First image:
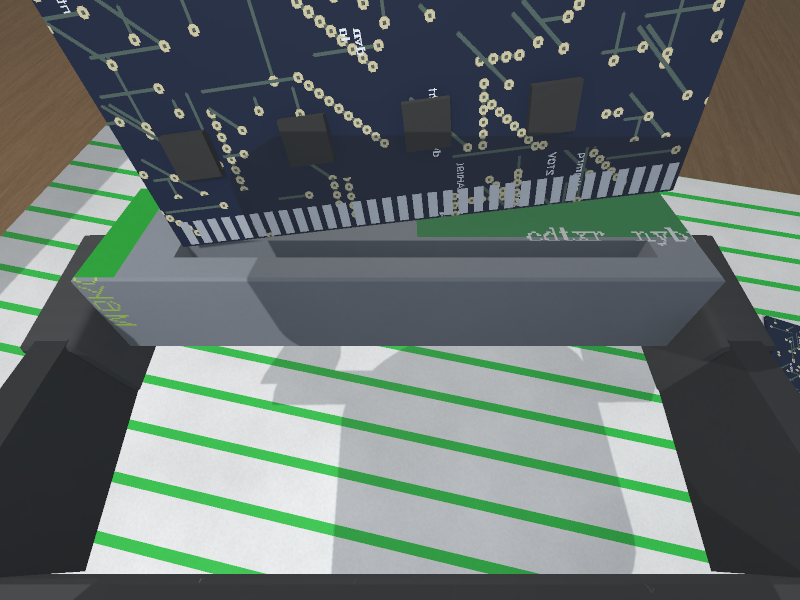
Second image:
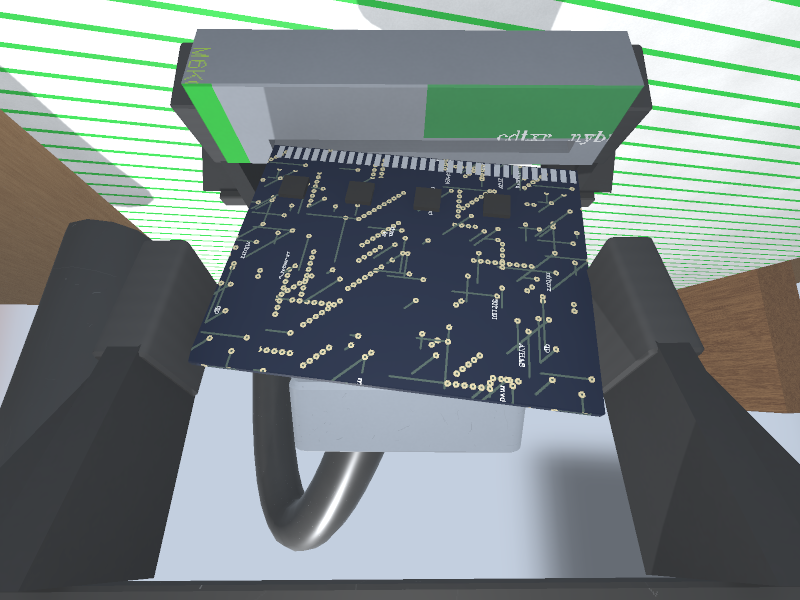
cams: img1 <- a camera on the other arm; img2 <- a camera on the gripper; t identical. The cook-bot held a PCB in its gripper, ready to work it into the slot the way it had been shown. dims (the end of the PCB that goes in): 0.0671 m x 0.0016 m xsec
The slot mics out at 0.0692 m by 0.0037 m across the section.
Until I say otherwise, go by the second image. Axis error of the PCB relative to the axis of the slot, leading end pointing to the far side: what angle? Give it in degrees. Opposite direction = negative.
7

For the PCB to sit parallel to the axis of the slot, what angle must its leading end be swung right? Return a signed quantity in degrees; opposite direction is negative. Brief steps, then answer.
Leading end at (421, 159)
50 mm back along its center line: (389, 376)
If it were straight, that would be at (426, 386)
The difference has a component of 34.8 px left
At about 5.92 px/mm, that's 34.8 / 5.92 = 5.9 mm
Its back end leans asin(5.9 / 50) = 7° that way, so its leading end points right
Answer: -7

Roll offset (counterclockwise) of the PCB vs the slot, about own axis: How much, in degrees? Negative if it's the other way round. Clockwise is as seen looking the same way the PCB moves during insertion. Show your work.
Across its leading end, its midline runs from (281, 147) to (569, 172)
Matched to the slot, that would run from (280, 145) to (568, 174)
So it's rolled about 1° counterclockwise
Answer: 1

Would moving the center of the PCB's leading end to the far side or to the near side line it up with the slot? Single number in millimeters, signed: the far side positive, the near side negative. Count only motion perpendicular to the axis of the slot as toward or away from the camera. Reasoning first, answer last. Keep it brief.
The second image: leading end at (421, 159), slot at (421, 146)
The first image: leading end at (415, 218), slot at (415, 248)
Let g be the gap along the axis, d the offset away from the second image's camera, and s the offset to the right in the second image
s ≈ 0.0 mm
In the second image it looks 2.7 mm out along the axis: 0.73 g + 0.69 d = 2.7
In the first image it looks 4.2 mm out along the axis: 0.75 g - 0.66 d + 0.08 s = 4.2
Solving: g = 4.7 mm, d = -1.0 mm
Answer: 1.0

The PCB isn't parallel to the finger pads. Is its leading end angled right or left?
Right
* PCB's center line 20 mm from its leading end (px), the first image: (397, 50)
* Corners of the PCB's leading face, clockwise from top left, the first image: (196, 240), (656, 186), (662, 192), (192, 246)
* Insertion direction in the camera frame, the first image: [0.00, 0.65, 0.76]
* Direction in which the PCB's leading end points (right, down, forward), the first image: [0.13, 0.73, 0.68]
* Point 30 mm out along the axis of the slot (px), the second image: (423, 262)
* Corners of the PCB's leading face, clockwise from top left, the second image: (280, 144), (571, 169), (568, 175), (282, 150)
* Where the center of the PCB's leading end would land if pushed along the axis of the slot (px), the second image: (421, 143)
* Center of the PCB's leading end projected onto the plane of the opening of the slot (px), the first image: (414, 244)

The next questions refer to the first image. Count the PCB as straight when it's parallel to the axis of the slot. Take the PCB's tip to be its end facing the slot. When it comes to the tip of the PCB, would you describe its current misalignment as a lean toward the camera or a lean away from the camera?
Toward

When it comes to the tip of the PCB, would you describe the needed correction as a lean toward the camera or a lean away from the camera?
Away
